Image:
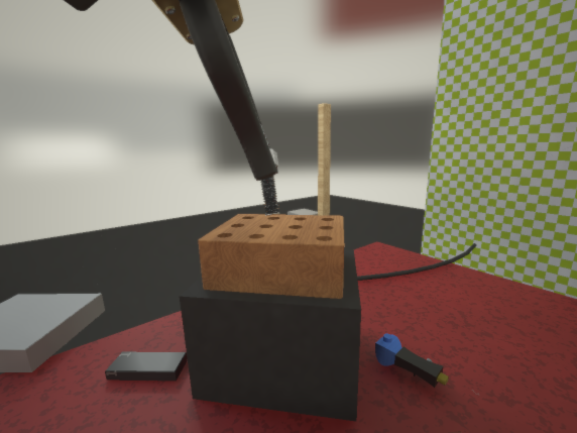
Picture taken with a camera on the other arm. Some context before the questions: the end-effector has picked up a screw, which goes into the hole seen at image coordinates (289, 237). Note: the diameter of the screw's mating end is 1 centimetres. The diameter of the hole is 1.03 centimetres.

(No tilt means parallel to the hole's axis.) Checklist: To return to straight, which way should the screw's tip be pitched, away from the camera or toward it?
The tip should be pitched 13.9° away from the camera.
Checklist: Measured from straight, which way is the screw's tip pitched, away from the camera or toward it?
The tip is pitched 13.9° toward the camera.
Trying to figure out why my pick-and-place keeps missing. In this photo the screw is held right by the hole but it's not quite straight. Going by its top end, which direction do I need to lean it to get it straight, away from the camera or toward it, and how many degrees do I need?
Toward the camera, 13.9°
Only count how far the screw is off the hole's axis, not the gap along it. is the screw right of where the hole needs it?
no
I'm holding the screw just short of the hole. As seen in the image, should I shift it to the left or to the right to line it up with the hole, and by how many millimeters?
To the right, 10.6 mm
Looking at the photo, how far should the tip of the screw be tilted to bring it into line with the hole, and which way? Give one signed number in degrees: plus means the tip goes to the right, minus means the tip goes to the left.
-6.6°
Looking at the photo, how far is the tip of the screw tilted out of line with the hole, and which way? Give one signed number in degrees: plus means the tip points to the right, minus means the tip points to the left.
6.6°
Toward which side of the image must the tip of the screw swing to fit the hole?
Left
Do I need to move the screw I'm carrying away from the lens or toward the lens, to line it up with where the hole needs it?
I need to move it toward the lens.
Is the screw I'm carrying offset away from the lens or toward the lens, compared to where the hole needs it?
It's offset away from the lens.
